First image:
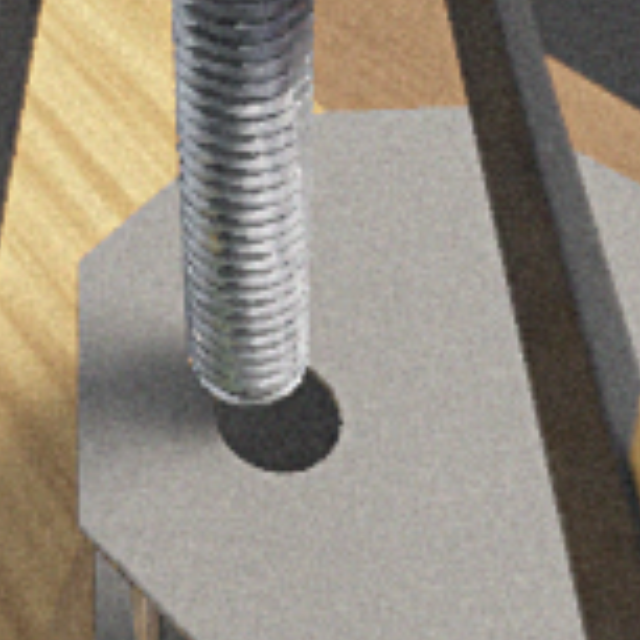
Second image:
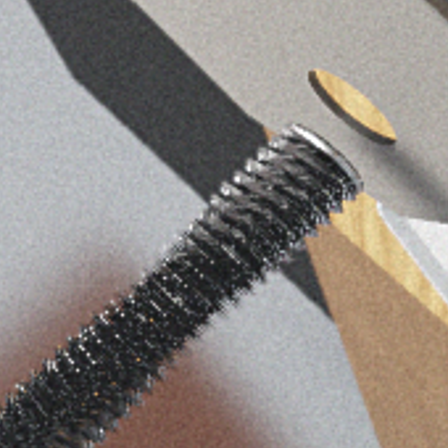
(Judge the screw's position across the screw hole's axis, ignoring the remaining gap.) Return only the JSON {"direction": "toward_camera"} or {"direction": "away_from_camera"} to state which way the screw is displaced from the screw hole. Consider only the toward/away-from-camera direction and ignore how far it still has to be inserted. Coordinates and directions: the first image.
{"direction": "away_from_camera"}
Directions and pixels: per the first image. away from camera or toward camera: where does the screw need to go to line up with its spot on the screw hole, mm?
toward camera, 3.8 mm
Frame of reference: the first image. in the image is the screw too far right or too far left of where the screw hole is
too far left
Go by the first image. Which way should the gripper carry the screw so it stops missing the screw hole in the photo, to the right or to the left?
It should carry it to the right.
